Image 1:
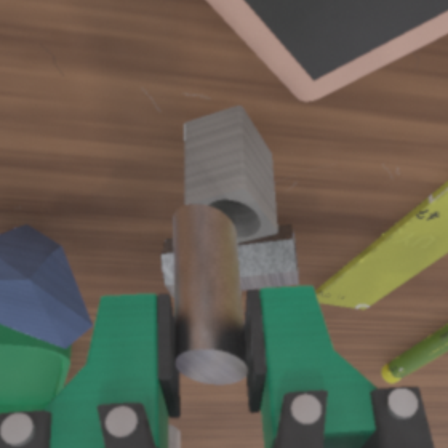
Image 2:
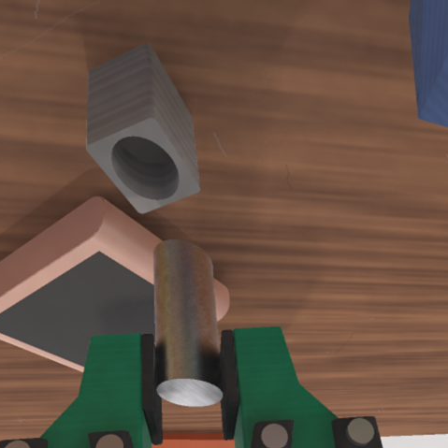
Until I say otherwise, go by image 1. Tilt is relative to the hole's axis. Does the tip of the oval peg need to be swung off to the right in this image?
Yes.
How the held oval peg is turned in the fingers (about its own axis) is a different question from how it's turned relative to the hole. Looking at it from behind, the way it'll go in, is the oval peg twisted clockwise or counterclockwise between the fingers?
counterclockwise
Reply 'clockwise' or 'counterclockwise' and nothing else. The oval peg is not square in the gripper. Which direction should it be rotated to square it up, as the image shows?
clockwise
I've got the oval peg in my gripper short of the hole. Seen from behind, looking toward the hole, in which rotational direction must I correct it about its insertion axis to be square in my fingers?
Clockwise
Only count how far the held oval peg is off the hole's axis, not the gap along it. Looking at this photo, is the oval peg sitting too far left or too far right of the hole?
It's sitting too far left.
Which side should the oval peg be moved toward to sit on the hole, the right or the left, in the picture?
right
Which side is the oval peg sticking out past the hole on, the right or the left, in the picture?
left
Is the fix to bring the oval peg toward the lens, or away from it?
Away from the lens, 15.9 mm.
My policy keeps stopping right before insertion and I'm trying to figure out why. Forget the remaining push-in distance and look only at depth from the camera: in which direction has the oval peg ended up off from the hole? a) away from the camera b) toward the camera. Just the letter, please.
b
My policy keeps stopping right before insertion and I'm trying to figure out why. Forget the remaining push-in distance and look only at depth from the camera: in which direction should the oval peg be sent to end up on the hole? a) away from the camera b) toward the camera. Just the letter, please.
a
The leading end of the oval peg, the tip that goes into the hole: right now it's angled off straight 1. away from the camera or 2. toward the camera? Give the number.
1
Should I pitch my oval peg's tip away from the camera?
No.
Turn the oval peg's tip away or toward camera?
toward
